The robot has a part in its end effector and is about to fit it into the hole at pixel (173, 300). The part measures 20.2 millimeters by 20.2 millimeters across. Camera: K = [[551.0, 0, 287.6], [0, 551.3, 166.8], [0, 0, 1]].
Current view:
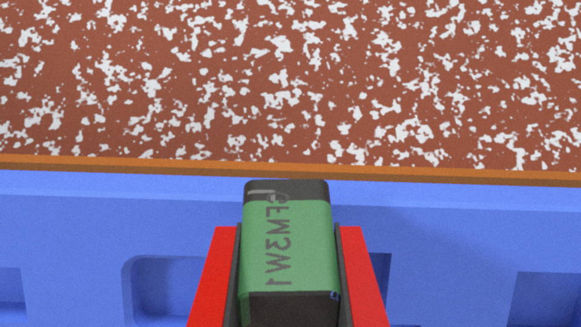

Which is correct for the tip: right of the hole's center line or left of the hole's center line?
Right

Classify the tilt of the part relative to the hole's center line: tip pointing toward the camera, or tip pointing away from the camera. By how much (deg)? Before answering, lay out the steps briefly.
If it were straight, the part would be seen about 24° from end-on
It's seen about 45° from end-on
Its back end leans 45 - 24 = 21° away from the camera, so its tip points toward the camera
Final answer: Toward, 21 degrees

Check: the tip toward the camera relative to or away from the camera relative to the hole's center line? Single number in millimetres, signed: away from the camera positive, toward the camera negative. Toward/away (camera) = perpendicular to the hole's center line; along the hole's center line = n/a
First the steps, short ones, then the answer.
Tip at (286, 207), hole at (173, 300)
Gap along the axis ≈ 6.5 mm
Pushed straight in, it lands at (286, 197)
Its miss has a component of 121.5 px toward the camera
Scale that way ≈ 3.32 px/mm
Offset = 121.5 / 3.32 = 36.6 mm
Final answer: -36.6

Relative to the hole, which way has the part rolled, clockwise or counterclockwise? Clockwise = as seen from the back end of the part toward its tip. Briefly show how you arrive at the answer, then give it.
Across its tip, its midline runs from (247, 208) to (324, 207)
Matched to the hole, that would run from (247, 207) to (324, 208)
So it's rolled about 2° counterclockwise
Final answer: Counterclockwise

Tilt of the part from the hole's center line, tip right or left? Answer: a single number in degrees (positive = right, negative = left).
-5

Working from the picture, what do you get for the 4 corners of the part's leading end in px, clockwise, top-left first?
(246, 179), (326, 178), (322, 233), (249, 234)

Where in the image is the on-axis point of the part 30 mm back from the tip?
(288, 311)

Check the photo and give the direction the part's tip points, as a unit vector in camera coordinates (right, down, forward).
[-0.02, -0.66, 0.75]

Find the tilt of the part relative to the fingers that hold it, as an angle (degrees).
11 degrees

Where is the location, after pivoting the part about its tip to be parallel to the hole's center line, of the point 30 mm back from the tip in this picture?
(286, 271)
